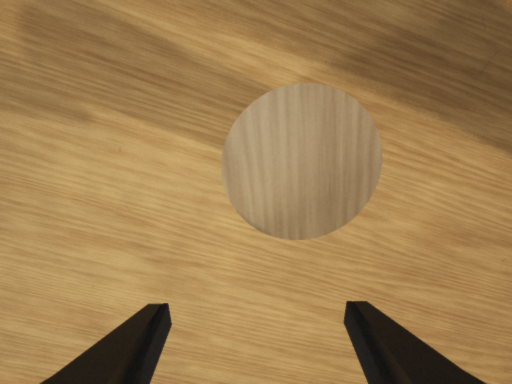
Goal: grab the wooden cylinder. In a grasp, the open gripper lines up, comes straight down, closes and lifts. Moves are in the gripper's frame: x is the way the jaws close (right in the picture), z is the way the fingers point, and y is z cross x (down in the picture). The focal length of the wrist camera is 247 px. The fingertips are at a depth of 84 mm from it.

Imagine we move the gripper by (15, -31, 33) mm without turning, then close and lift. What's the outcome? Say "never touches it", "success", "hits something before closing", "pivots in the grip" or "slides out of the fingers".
success

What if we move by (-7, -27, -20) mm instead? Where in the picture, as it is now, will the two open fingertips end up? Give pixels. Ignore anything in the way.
(98, 290) and (358, 287)

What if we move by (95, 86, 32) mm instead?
(370, 382) and (472, 380)
